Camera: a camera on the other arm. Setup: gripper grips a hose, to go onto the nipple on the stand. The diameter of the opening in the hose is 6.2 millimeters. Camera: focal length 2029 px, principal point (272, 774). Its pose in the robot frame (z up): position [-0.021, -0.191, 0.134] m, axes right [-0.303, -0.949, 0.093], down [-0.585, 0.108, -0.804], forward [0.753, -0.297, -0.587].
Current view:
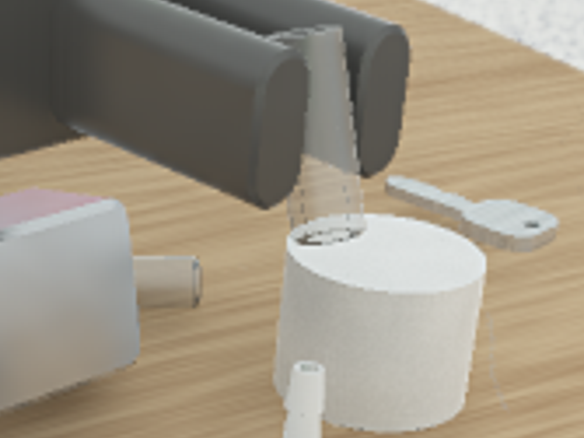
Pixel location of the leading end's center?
(329, 236)
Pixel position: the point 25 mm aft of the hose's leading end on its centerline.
(305, 47)
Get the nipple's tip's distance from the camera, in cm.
30.0 cm
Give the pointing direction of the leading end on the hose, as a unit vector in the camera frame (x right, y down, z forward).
[0.14, 0.90, 0.42]
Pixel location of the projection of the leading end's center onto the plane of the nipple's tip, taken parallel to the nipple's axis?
(313, 372)
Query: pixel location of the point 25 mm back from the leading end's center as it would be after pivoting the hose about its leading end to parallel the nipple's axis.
(349, 53)
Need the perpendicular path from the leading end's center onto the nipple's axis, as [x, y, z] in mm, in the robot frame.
[1.5, 0.2, 0.0]
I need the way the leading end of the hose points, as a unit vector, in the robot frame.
[-0.25, -0.16, -0.95]
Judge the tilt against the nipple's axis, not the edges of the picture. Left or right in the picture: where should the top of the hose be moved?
Right
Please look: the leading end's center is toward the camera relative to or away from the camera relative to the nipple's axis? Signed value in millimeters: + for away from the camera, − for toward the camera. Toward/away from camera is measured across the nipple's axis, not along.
-1.3
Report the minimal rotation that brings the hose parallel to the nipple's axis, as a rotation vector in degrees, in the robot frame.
[9, -15, 0]
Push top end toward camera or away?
toward
